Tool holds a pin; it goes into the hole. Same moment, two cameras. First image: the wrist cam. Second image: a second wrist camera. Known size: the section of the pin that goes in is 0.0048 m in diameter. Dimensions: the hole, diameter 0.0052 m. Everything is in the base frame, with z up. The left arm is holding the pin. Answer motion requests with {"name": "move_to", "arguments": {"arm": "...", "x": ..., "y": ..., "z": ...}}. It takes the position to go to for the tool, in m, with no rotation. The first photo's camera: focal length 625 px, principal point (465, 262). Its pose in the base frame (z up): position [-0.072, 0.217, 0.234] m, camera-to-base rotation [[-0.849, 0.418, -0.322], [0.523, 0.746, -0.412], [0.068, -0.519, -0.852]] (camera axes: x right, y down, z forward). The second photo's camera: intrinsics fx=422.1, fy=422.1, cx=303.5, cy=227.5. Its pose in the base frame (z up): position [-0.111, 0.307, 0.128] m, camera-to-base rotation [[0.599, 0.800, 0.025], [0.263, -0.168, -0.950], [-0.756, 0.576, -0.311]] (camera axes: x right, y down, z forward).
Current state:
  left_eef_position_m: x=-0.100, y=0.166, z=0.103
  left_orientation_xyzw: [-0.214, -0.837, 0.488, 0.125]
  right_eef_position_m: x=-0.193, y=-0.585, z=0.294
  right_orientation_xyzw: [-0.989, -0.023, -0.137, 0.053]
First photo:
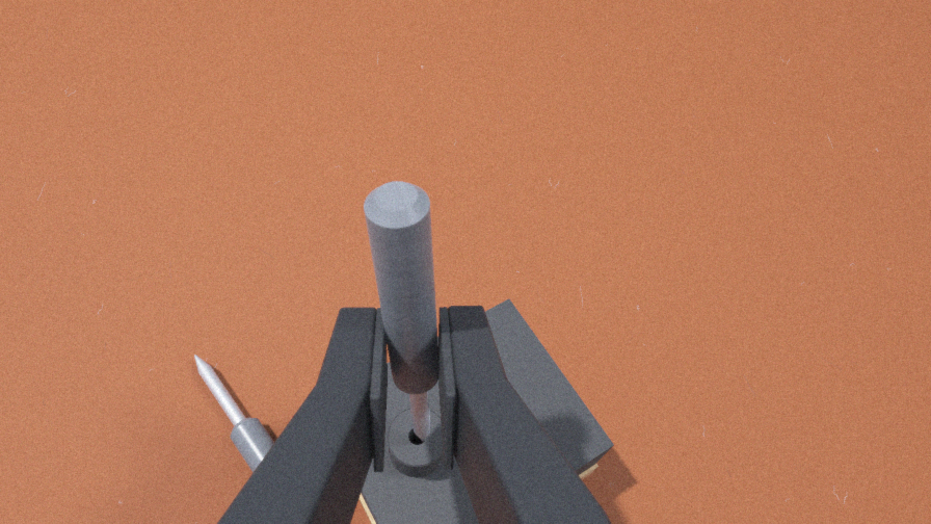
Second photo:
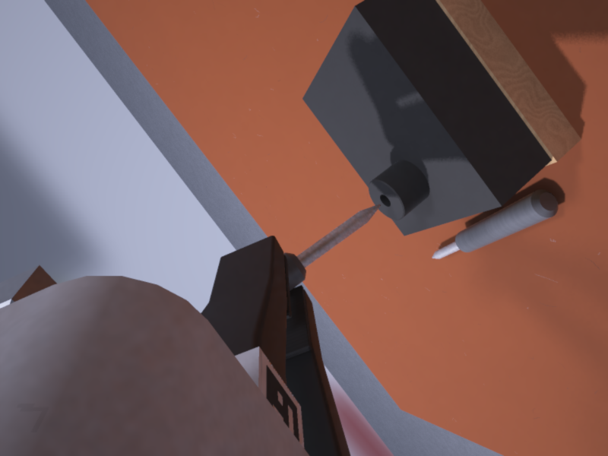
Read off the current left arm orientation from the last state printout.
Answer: [-0.214, -0.837, 0.488, 0.125]
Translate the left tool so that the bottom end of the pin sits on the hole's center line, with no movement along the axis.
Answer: {"name": "move_to", "arguments": {"arm": "left", "x": -0.100, "y": 0.163, "z": 0.103}}
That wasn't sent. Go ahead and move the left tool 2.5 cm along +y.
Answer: {"name": "move_to", "arguments": {"arm": "left", "x": -0.100, "y": 0.191, "z": 0.103}}
